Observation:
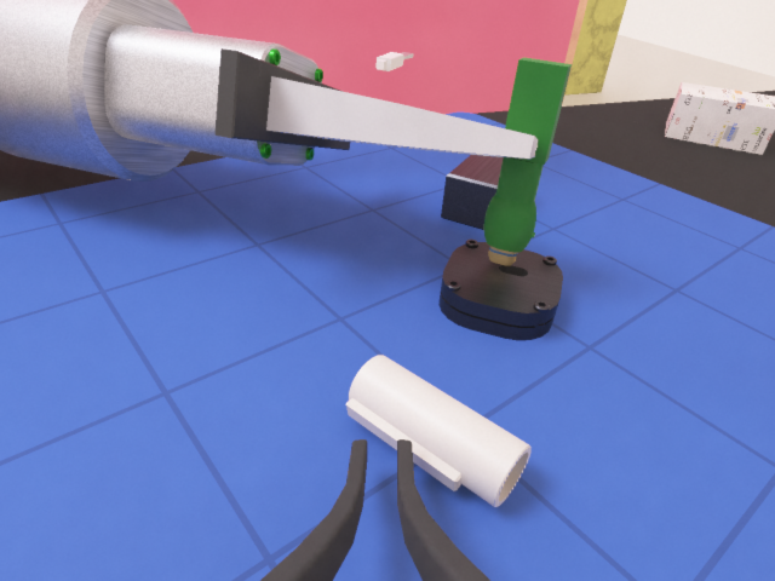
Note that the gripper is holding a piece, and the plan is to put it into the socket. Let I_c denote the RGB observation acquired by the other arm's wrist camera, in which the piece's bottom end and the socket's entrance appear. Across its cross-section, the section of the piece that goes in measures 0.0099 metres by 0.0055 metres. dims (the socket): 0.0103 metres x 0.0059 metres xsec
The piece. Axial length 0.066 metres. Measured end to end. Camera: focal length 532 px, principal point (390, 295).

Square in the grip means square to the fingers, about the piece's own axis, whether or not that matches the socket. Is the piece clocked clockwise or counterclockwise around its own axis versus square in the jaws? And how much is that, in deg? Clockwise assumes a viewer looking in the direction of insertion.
clockwise, 5°
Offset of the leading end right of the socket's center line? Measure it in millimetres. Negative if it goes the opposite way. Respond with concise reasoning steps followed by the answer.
Leading end at (500, 261), socket at (513, 270)
Gap along the axis ≈ 1.6 mm
Pushed straight in, it lands at (500, 265)
Its miss has a component of 14.2 px left
Scale that way ≈ 2.87 px/mm
Offset = 14.2 / 2.87 = 4.9 mm
Final answer: -4.9
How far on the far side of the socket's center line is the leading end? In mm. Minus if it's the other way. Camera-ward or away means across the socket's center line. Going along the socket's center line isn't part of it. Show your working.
Leading end at (500, 261), socket at (513, 270)
Gap along the axis ≈ 1.6 mm
Pushed straight in, it lands at (500, 265)
Its miss has a component of 2.4 px away from the camera
Scale that way ≈ 1.44 px/mm
Offset = 2.4 / 1.44 = 1.7 mm
Final answer: 1.7
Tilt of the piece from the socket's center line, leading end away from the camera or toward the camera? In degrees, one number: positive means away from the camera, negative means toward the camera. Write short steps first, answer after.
If it were straight, the piece would be seen about 60° from end-on
It's seen about 64° from end-on
Its back end leans 64 - 60 = 4° away from the camera, so its leading end points toward the camera
Final answer: -4
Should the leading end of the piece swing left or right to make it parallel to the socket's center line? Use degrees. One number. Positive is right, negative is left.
0
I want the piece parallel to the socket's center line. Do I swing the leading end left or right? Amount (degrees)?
0°
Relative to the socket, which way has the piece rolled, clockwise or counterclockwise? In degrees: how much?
clockwise, 6°
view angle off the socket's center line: 59°
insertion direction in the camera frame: [-0.06, 0.81, 0.58]
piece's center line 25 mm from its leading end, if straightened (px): (514, 196)
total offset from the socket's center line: 5.2 mm
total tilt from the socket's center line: 4°
